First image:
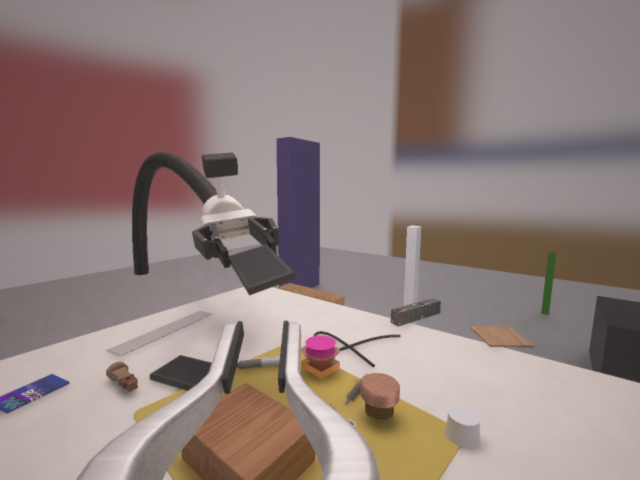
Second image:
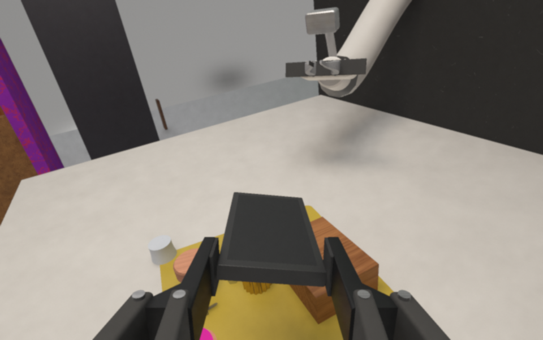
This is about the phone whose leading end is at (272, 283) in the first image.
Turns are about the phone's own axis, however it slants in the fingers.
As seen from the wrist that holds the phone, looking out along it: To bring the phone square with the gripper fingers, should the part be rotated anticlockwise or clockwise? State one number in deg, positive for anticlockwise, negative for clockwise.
+6
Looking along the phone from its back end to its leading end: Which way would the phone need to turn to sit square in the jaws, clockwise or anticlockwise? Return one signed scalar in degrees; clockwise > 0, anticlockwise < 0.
-6
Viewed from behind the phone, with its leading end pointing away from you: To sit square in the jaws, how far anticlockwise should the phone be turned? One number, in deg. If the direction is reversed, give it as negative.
+6
